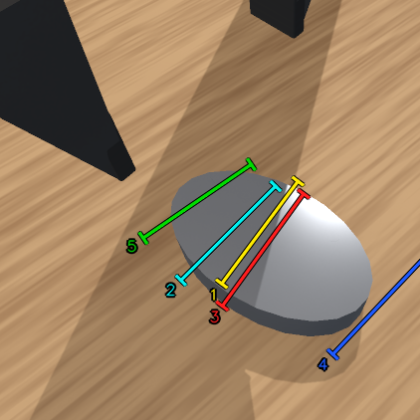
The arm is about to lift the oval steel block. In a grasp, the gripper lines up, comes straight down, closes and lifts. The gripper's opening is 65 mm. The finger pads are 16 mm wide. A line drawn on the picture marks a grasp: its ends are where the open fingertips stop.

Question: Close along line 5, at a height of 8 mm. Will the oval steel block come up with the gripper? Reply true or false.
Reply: false
